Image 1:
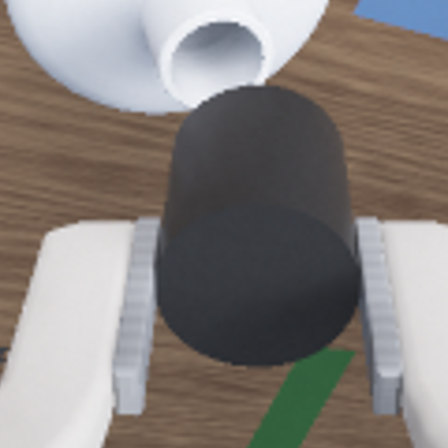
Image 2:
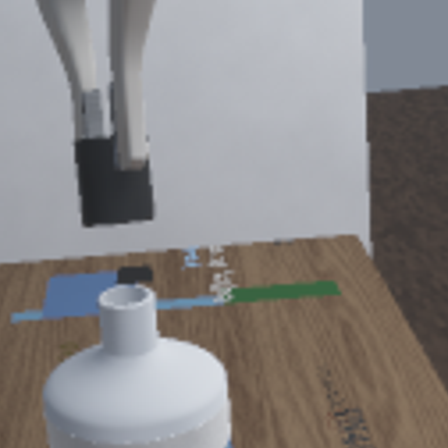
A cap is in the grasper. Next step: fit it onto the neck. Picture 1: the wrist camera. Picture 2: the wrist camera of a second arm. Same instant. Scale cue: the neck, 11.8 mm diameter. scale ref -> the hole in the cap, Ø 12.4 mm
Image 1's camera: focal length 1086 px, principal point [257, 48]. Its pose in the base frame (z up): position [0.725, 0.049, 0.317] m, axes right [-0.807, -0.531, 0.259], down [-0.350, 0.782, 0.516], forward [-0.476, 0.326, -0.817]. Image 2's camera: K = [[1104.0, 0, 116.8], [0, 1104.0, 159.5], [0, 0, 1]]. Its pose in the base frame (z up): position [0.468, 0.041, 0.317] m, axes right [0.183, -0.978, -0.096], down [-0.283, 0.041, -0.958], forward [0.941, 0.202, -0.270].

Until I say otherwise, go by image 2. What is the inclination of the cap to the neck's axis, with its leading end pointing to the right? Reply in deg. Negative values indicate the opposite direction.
0

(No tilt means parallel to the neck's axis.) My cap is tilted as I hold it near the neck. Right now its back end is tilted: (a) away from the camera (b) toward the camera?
a

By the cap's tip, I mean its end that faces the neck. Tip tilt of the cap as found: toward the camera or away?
As found, the tip is tilted 16° toward the camera.
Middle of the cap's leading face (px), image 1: [258, 158]
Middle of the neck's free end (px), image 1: [217, 62]
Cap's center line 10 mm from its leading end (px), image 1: [257, 226]
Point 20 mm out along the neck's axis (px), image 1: [271, 187]
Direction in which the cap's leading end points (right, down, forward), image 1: [0.01, -0.45, 0.89]
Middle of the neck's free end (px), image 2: [125, 295]
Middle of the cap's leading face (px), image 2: [118, 222]
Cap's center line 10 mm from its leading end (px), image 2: [113, 174]
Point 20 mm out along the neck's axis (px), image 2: [116, 204]
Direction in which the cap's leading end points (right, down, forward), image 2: [0.11, 0.99, -0.01]
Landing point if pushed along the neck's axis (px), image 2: [126, 295]
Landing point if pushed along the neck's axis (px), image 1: [216, 61]
